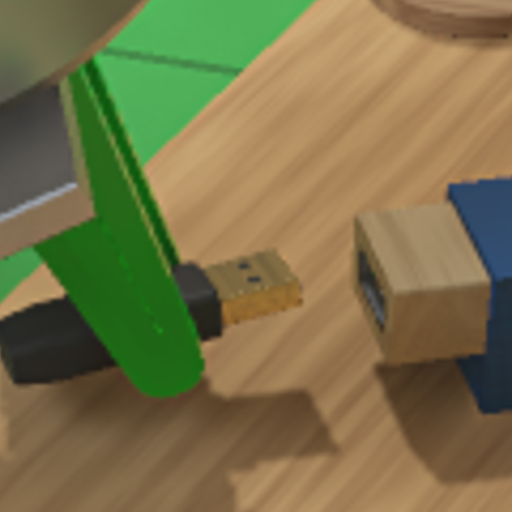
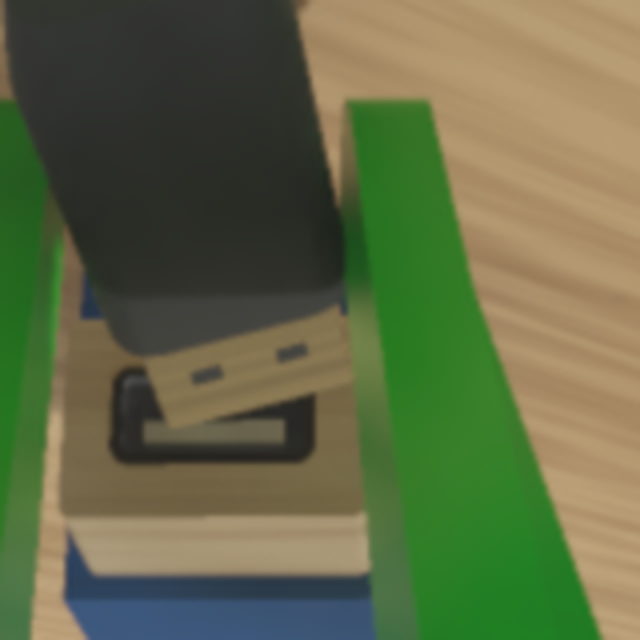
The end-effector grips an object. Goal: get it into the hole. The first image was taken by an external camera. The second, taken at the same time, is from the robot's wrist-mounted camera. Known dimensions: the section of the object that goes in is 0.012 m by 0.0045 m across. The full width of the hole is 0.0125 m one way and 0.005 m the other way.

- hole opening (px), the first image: (372, 289)
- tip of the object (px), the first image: (289, 276)
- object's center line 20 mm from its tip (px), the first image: (156, 312)
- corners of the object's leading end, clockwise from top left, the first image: (274, 247), (299, 278), (303, 306), (279, 274)
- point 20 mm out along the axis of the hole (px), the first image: (236, 306)
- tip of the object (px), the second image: (255, 373)
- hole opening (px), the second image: (212, 414)
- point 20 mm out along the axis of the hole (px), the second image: (181, 303)
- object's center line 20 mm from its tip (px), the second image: (204, 205)
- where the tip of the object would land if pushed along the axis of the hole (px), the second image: (268, 432)
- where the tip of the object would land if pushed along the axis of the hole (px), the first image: (365, 266)

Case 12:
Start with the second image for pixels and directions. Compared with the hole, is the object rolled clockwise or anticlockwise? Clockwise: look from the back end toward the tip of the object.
anticlockwise

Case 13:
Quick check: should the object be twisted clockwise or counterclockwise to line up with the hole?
clockwise

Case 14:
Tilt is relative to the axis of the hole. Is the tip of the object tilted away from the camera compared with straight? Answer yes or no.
no

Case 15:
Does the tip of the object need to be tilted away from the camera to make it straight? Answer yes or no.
yes

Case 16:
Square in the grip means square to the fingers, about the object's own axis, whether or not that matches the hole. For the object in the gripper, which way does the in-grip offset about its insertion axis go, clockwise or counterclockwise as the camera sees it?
counterclockwise

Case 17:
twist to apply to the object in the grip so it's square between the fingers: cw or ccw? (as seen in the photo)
cw

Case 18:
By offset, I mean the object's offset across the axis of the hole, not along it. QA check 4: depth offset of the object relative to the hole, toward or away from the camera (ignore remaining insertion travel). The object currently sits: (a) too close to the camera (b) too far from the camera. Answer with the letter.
a

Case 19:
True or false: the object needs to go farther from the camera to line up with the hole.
True

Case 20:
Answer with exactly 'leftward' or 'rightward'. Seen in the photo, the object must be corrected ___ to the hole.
leftward

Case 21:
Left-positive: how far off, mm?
-3 mm

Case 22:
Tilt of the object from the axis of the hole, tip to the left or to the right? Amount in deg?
2 deg right

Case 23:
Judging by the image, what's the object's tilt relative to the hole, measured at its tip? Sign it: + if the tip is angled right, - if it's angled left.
2°
